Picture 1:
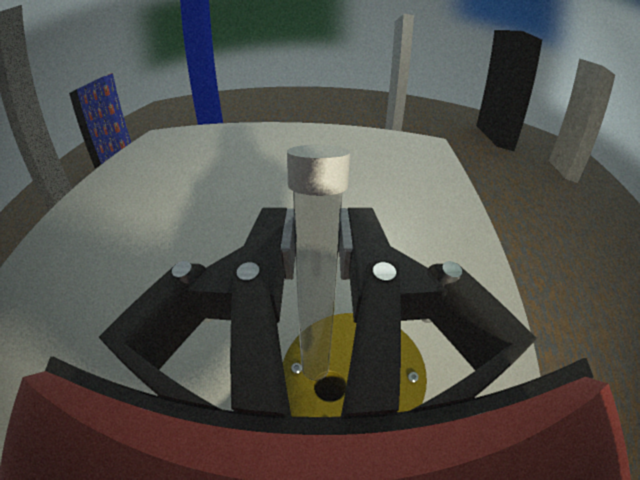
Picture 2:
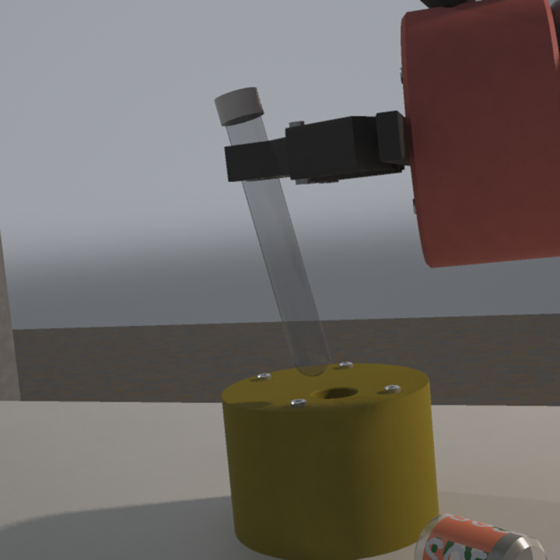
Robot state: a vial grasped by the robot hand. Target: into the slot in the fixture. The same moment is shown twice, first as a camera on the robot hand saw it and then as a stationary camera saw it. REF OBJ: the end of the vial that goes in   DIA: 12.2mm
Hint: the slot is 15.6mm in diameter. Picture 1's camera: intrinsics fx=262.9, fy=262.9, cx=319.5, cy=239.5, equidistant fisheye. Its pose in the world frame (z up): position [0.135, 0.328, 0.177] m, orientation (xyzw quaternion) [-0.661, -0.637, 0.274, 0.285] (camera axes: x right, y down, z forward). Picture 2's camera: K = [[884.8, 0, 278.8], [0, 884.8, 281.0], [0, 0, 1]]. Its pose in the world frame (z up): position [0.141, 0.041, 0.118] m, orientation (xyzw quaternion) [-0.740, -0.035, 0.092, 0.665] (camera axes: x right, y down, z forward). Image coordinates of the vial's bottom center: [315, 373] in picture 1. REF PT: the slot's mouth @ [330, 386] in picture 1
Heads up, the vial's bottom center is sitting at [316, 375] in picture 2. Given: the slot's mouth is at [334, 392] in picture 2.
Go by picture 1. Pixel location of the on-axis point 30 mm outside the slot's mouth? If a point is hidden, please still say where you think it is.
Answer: [332, 366]
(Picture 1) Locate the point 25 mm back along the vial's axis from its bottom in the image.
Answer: [315, 343]
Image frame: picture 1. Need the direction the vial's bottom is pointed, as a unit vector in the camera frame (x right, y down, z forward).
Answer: [-0.02, 0.85, 0.53]
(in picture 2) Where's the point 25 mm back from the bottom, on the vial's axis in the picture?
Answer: [295, 303]
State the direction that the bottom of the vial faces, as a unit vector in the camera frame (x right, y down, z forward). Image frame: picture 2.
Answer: [0.28, 0.96, 0.03]
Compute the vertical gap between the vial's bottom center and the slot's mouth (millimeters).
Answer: 7.8
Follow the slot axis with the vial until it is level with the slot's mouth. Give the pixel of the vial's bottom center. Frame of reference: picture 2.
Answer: [318, 398]
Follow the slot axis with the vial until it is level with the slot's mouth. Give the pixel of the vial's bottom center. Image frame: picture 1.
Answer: [315, 378]
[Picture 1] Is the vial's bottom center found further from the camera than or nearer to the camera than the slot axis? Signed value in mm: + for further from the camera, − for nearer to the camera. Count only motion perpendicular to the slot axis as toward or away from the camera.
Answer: 4.0
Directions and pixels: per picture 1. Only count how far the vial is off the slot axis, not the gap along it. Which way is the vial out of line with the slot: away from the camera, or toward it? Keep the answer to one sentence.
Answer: It is out of line away from the camera.
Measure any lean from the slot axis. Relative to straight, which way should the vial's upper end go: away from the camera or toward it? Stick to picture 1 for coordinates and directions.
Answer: Its upper end should go toward the camera.
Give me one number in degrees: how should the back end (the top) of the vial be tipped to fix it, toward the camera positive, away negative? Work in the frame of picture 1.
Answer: +11.5°
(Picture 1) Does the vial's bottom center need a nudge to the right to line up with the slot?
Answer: Yes
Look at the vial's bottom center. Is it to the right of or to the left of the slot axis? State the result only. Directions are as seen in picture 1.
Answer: Left
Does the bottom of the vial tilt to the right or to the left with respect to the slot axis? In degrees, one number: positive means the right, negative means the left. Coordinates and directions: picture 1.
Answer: -0.6
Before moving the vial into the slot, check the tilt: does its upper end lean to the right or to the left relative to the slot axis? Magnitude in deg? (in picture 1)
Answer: 0.6 degrees right
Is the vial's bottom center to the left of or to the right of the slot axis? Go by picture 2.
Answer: Left
